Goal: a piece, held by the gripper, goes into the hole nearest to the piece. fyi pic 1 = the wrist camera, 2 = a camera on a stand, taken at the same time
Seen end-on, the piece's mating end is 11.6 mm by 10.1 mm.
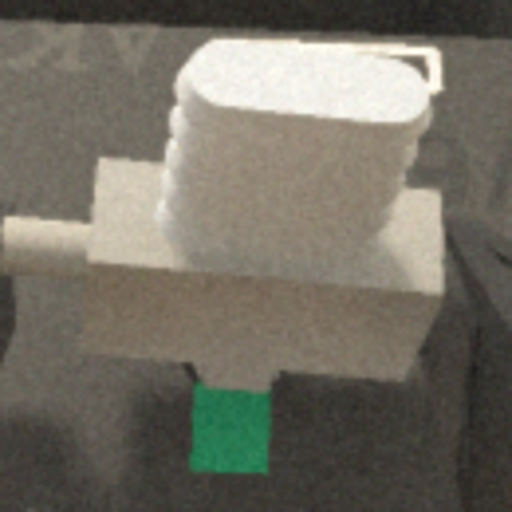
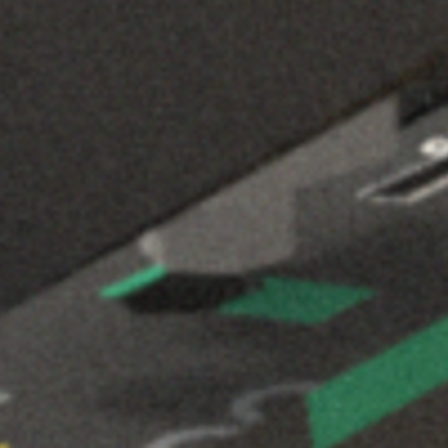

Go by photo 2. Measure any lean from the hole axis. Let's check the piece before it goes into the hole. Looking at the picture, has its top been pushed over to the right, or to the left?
Right
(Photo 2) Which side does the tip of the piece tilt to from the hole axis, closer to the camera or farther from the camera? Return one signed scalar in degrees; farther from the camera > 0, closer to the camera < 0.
-1
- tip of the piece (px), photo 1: (236, 344)
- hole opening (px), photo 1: (225, 340)
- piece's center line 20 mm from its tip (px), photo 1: (267, 233)
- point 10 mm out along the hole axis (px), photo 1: (228, 282)
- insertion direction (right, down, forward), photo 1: [-0.02, 0.62, 0.79]
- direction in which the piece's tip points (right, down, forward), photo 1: [-0.11, 0.55, 0.83]
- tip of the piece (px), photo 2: (217, 254)
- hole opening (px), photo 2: (191, 290)
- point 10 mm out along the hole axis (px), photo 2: (172, 163)
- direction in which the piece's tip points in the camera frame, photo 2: [-0.01, 0.97, 0.23]
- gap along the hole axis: 2.7 mm
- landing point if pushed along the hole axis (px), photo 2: (222, 289)
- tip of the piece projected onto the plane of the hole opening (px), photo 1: (235, 359)
